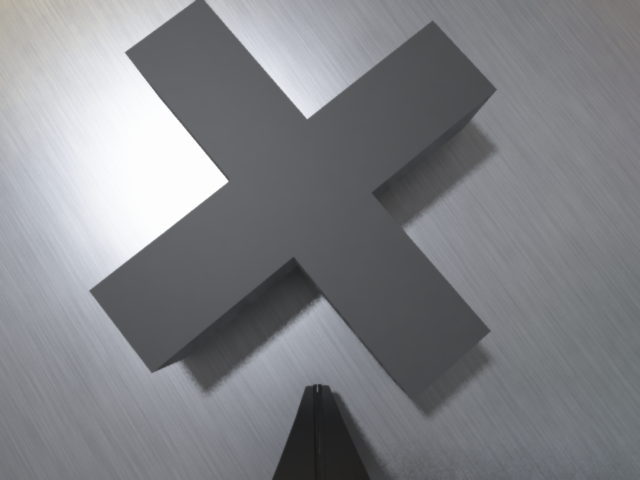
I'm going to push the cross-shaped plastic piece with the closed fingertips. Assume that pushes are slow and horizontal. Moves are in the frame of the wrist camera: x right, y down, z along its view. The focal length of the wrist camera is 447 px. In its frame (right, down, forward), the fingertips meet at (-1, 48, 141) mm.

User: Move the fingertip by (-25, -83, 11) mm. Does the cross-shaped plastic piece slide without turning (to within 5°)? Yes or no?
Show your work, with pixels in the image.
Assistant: The push goes from (317, 392) to (245, 137).
In the image, it goes mostly up.
The center of mass is at (302, 198). Projected to the push's height, it's at (302, 203).
The push's line passes left of the center of mass.
Pushing up, left of the center of mass, turns it clockwise.
Answer: No
